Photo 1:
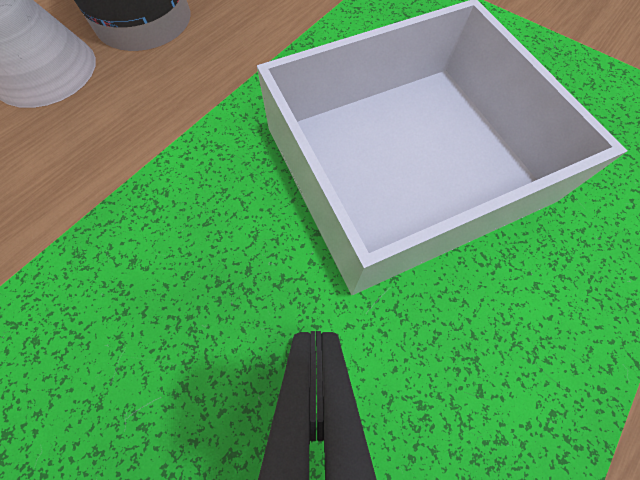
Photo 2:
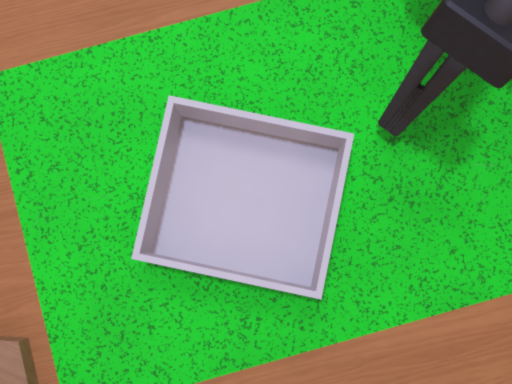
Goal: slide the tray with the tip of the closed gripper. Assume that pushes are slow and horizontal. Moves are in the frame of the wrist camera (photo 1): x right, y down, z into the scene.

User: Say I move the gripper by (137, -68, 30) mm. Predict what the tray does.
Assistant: It slides along with almost no turn.
